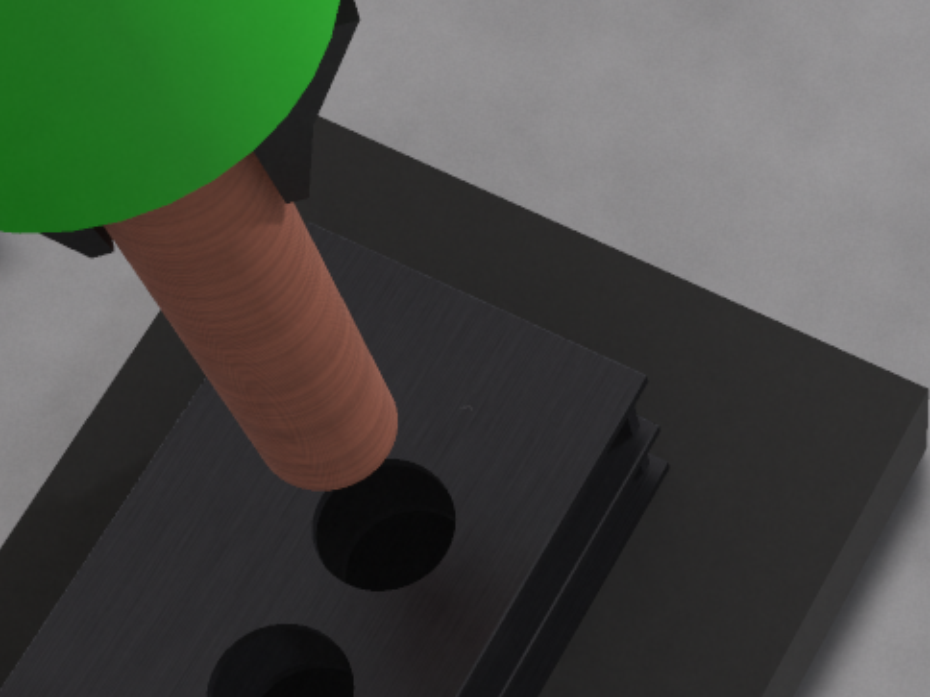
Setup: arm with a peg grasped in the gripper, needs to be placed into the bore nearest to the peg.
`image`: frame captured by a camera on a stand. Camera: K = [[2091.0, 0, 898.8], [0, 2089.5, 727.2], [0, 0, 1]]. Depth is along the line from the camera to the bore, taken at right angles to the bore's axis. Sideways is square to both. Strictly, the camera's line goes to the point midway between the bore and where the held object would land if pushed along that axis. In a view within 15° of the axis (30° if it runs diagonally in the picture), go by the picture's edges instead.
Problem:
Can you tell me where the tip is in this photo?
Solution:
[327, 425]
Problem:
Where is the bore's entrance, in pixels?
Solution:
[383, 524]
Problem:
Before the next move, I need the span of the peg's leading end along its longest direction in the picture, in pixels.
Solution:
143 px
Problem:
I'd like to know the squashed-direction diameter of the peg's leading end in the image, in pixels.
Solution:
126 px
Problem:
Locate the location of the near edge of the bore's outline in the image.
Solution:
[417, 580]
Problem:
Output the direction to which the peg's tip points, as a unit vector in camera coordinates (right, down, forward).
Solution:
[0.00, 0.30, 0.95]
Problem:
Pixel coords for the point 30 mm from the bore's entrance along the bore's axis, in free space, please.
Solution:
[345, 459]
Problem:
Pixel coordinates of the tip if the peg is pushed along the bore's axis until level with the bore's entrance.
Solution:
[382, 518]
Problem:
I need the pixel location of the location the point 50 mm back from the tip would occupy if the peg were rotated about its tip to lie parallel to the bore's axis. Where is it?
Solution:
[242, 284]
